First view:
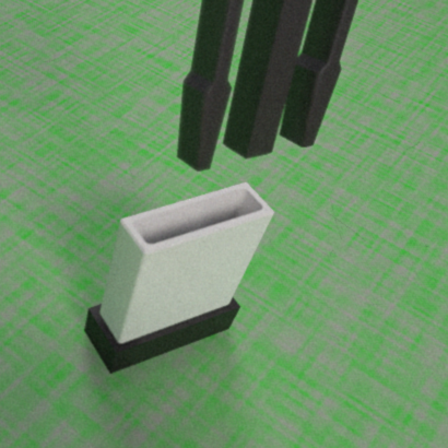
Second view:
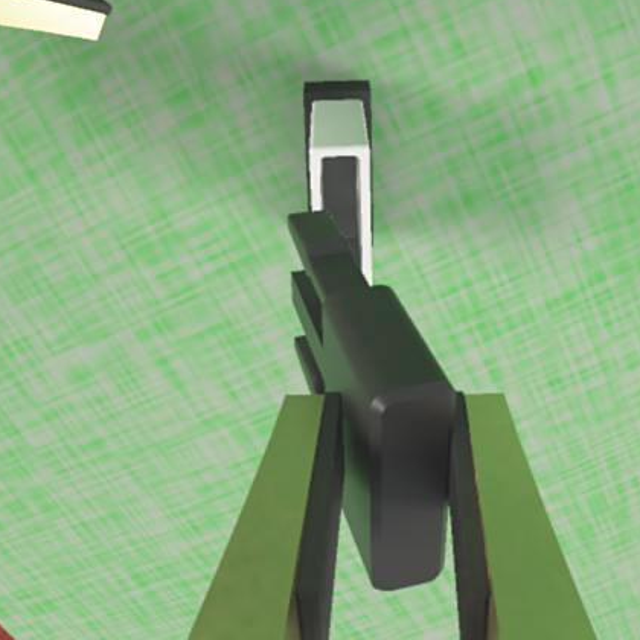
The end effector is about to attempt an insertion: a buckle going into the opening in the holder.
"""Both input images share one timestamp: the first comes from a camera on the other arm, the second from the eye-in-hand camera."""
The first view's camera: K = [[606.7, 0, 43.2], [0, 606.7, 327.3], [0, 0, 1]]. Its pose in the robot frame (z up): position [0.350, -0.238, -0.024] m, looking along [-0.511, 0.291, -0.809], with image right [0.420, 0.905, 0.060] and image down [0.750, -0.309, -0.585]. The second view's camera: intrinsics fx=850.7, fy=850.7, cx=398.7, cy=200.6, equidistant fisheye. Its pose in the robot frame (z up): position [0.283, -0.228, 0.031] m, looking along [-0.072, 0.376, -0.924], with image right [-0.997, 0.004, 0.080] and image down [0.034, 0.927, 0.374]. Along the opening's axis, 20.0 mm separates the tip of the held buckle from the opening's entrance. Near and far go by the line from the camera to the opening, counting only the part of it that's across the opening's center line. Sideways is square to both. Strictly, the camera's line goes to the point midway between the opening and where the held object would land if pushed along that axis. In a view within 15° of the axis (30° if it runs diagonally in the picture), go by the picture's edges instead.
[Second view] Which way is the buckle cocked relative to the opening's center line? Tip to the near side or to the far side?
Near side
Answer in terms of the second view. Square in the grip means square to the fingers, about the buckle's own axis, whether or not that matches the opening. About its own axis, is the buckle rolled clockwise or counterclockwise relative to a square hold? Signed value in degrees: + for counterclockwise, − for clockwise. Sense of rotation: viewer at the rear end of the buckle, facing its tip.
-1
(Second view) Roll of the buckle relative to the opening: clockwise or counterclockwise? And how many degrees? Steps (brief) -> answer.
Across its tip, its midline runs from (290,285) to (330,279)
Matched to the opening, that would run from (290,285) to (330,279)
So it's rolled about 0°
=> 0°
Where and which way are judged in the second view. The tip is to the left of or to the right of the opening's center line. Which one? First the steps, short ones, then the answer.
Tip at (310,282), opening at (341,230)
Gap along the axis ≈ 20.0 mm
Pushed straight in, it lands at (312,231)
Its miss has a component of 29.8 px left
Scale that way ≈ 5.54 px/mm
Offset = 29.8 / 5.54 = 5.4 mm
=> Left
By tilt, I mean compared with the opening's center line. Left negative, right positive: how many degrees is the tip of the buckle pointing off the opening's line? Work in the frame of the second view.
-13°
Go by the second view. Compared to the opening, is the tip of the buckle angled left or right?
Left.
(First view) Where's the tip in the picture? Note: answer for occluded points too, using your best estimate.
(246,150)
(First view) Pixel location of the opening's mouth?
(198,215)
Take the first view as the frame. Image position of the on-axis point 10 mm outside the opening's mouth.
(212,176)
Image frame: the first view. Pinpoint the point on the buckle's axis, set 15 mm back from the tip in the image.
(267,60)
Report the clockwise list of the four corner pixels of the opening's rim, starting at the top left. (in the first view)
(129,221), (245,187), (265,208), (148,245)
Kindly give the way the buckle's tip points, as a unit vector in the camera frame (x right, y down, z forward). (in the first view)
[-0.01, 0.76, 0.65]
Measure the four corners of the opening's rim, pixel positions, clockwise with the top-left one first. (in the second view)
(318,156), (360,155), (363,300), (325,301)
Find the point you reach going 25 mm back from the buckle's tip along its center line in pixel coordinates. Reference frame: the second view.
(351,372)
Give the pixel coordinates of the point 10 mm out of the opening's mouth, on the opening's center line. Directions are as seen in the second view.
(343,254)
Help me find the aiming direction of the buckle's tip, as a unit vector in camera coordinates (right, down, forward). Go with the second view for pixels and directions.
[-0.31, -0.40, 0.86]
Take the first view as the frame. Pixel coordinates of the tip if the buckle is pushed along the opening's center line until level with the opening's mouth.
(213,232)
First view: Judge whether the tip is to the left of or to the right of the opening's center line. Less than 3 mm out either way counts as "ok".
Right
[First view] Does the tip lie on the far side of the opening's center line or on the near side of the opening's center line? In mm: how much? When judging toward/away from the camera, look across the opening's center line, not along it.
3.7 mm to the near side
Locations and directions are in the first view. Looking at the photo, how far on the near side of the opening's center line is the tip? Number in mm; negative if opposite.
+3.7
